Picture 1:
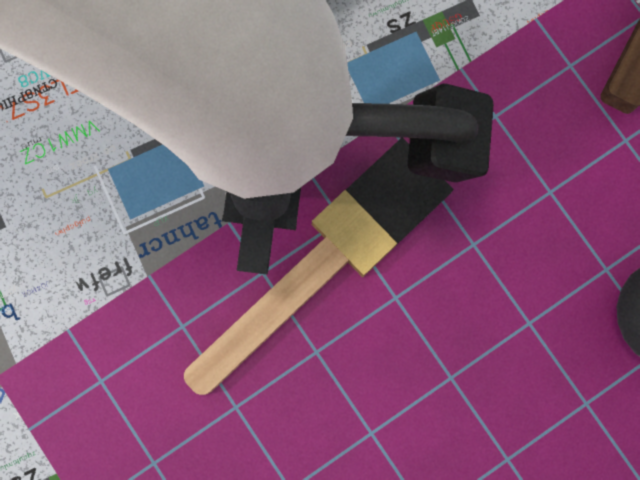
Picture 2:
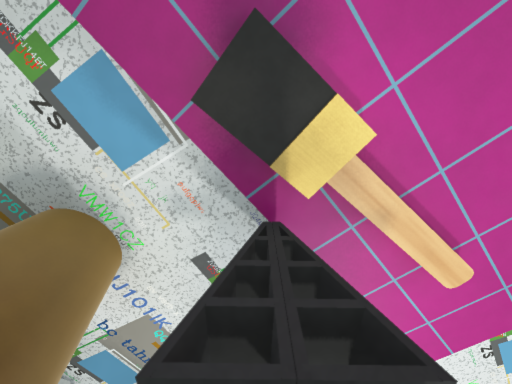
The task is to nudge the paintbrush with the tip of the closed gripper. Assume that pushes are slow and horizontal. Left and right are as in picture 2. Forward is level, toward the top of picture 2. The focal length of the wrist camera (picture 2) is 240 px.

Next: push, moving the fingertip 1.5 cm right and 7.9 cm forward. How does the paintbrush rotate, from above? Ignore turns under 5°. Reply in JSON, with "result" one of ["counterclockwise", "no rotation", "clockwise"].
{"result": "clockwise"}

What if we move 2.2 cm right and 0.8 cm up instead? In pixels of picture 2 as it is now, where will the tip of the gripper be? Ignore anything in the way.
(313, 238)

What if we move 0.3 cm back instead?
(271, 233)

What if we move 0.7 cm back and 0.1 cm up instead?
(271, 240)
